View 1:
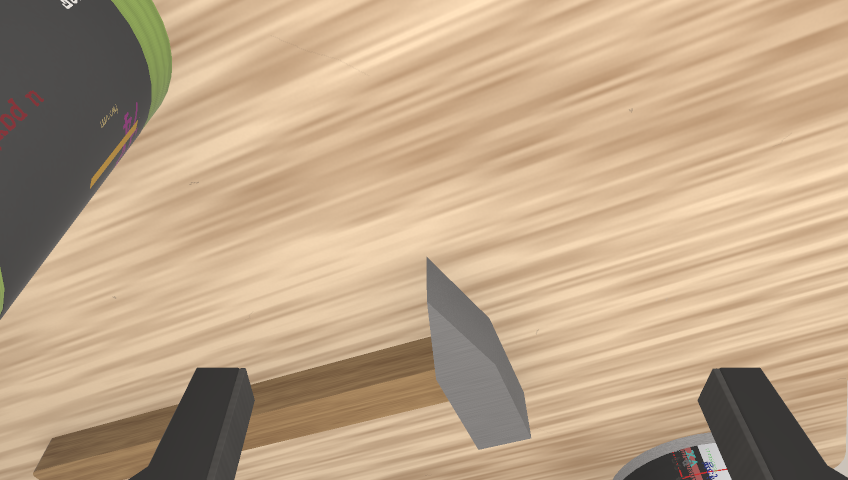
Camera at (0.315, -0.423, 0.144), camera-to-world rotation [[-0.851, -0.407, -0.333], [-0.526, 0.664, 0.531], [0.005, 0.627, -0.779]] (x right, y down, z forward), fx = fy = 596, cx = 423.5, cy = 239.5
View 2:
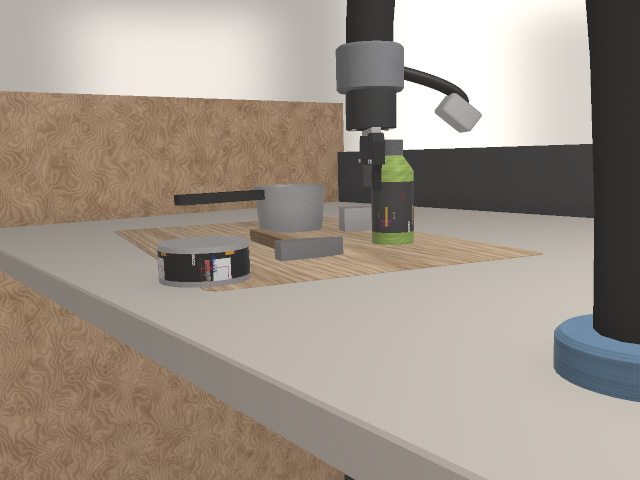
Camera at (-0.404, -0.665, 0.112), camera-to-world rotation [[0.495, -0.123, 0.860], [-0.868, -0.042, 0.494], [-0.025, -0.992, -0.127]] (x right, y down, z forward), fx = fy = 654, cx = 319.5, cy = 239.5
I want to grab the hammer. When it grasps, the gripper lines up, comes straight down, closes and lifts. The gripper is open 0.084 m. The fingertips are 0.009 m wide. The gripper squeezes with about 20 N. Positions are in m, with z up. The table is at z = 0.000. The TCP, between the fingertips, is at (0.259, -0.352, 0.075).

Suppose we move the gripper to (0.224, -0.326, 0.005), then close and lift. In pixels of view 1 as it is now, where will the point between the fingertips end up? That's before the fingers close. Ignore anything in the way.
(505, 285)

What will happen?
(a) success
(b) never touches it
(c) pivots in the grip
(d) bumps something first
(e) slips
a
